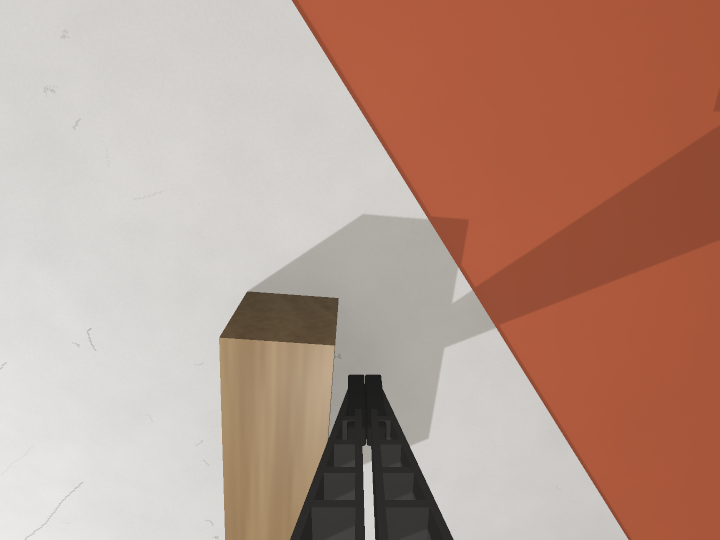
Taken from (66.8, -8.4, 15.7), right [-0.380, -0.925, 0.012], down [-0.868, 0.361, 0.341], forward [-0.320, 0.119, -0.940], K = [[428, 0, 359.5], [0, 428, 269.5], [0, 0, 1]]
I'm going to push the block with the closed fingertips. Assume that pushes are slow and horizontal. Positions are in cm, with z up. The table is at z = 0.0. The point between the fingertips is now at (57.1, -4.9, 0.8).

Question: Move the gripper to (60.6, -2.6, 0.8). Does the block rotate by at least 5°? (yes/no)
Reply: yes

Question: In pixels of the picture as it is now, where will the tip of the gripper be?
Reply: (276, 330)

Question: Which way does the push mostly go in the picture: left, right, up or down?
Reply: left

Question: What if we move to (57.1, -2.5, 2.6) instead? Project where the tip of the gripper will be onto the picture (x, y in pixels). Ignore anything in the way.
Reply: (308, 430)

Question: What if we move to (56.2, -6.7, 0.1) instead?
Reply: (412, 376)

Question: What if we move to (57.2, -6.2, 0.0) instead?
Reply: (392, 359)

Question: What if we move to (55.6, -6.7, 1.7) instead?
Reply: (422, 410)

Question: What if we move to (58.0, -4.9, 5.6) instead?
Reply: (356, 453)

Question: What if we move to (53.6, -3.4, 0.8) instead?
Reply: (364, 455)

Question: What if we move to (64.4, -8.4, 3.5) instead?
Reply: (383, 197)
